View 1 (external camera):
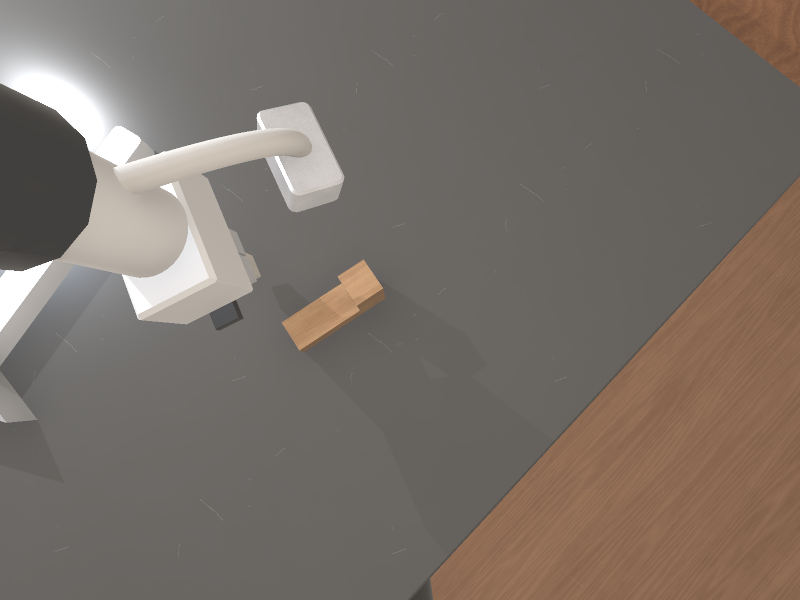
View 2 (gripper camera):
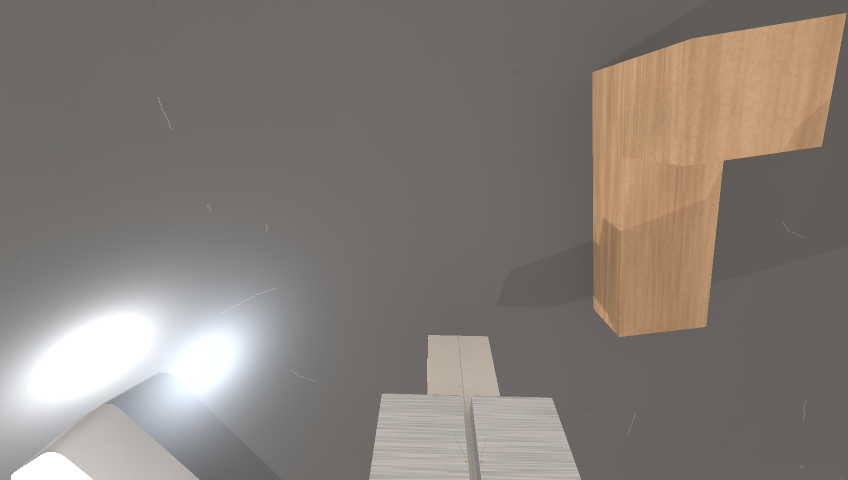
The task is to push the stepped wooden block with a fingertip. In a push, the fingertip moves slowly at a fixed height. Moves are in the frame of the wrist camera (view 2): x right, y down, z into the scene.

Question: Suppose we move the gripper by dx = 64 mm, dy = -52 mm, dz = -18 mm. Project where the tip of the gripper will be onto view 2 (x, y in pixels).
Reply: [694, 177]

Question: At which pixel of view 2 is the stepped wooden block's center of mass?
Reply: [664, 179]

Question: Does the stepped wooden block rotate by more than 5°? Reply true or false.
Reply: true
